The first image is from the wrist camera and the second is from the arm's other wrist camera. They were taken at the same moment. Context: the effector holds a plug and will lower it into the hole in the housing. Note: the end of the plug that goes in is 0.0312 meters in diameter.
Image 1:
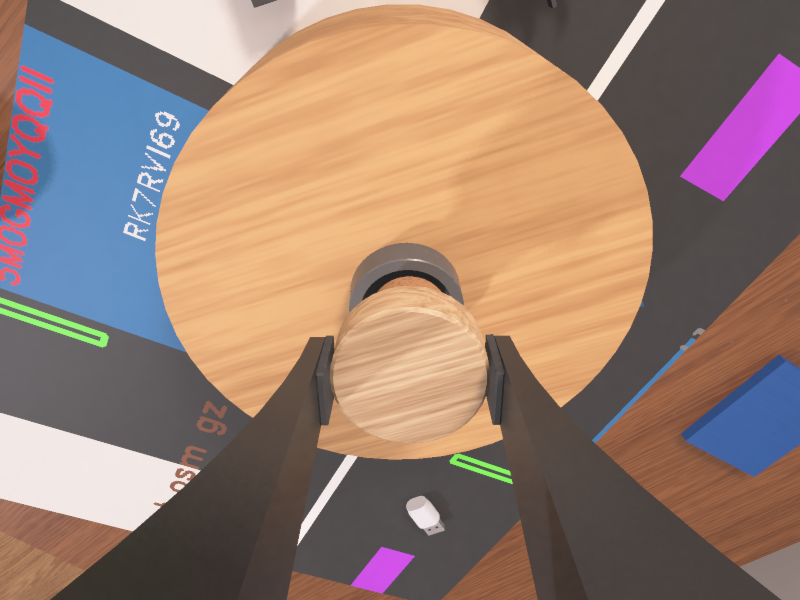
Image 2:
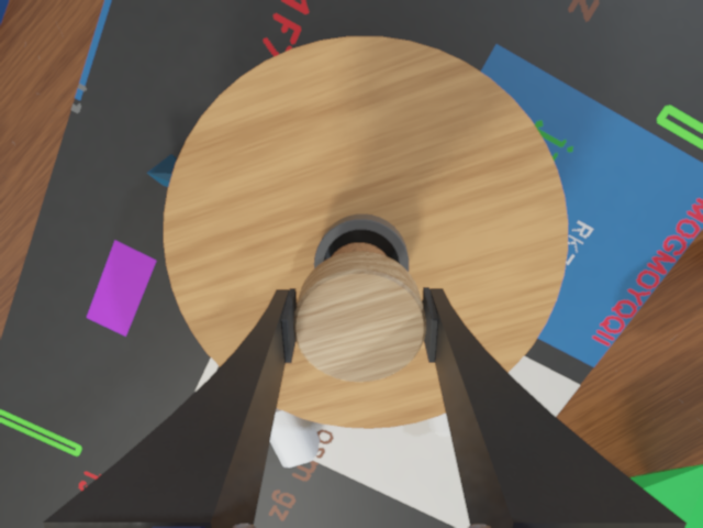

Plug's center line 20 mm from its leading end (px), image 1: [409, 340]
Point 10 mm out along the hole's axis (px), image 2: [360, 274]
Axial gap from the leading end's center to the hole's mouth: 3.5 mm
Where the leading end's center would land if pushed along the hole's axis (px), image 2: [359, 269]
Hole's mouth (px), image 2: [361, 266]
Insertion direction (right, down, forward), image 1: [-0.03, -0.55, 0.84]

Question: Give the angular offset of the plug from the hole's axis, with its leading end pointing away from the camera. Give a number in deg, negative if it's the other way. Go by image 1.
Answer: 8

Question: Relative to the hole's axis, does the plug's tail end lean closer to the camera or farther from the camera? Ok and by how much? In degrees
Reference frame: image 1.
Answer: 8° closer
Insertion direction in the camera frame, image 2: [0.06, -0.29, 0.95]
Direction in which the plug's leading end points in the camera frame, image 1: [0.01, -0.42, 0.91]
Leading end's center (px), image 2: [359, 272]
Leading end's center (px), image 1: [409, 312]
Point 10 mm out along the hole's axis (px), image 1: [408, 326]
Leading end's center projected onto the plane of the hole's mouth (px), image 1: [408, 306]
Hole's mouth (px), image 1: [406, 309]

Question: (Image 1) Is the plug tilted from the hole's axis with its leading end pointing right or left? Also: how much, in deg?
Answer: 2° right

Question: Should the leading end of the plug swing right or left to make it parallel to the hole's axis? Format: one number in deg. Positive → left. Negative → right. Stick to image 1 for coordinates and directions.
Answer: 2

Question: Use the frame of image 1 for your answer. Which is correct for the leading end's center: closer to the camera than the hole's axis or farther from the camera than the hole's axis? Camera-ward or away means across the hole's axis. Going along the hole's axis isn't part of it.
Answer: Closer

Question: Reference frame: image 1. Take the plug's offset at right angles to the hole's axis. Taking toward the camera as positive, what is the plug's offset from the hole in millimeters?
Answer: 1.3 mm

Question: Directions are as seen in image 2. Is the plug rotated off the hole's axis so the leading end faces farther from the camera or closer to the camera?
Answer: Closer
